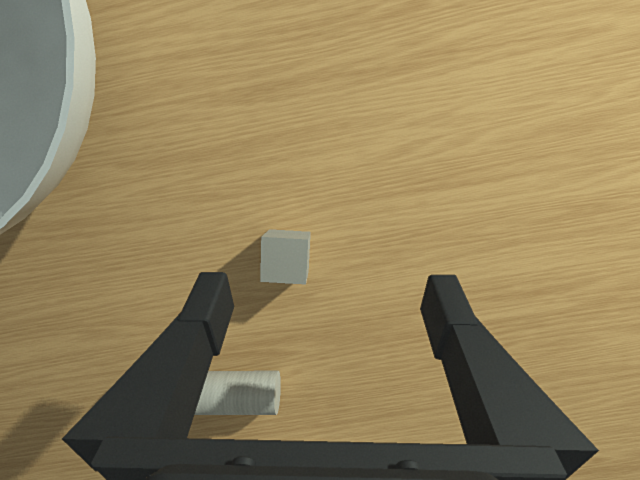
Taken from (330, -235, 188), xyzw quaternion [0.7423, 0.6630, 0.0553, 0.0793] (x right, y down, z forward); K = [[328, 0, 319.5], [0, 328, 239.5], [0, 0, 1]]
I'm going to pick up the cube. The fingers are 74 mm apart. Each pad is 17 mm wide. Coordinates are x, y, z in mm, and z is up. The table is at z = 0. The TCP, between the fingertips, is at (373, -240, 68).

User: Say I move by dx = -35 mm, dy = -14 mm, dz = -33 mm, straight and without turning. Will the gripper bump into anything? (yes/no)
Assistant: no

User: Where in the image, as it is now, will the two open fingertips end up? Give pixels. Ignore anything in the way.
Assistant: (209, 197) and (368, 198)

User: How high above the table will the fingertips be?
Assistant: 35 mm

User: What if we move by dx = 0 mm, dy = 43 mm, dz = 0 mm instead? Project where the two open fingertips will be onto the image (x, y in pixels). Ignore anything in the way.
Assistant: (341, 279) and (537, 281)

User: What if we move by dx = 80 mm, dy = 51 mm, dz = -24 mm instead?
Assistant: (372, 416) and (523, 419)
